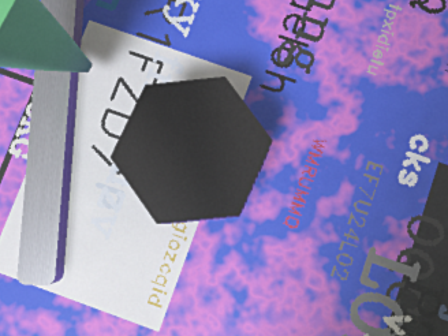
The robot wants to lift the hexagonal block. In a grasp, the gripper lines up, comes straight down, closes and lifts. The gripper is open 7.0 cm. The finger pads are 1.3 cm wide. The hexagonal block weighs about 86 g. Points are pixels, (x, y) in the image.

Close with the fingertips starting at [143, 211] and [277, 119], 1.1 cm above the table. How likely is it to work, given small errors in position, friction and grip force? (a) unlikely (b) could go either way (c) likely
c
